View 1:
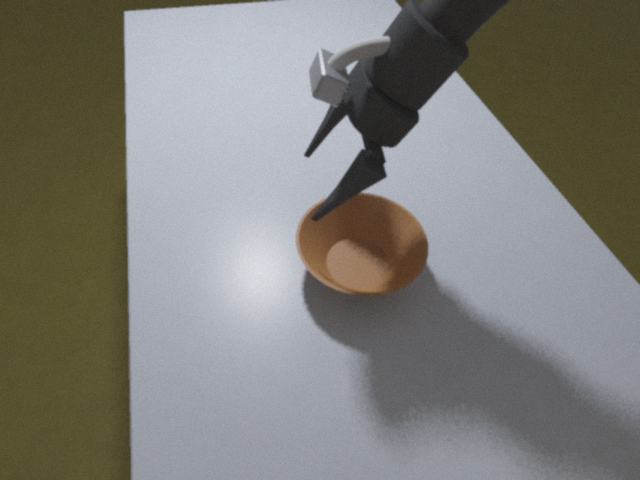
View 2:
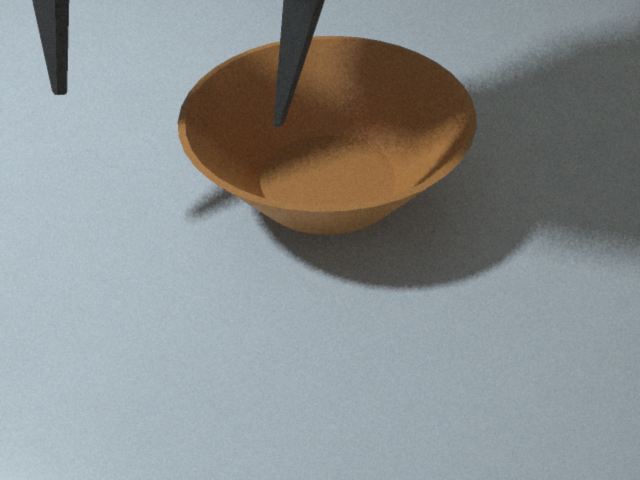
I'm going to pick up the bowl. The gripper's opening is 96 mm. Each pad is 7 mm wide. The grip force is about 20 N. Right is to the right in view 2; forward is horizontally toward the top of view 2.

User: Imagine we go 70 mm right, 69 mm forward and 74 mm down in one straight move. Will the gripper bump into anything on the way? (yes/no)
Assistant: yes
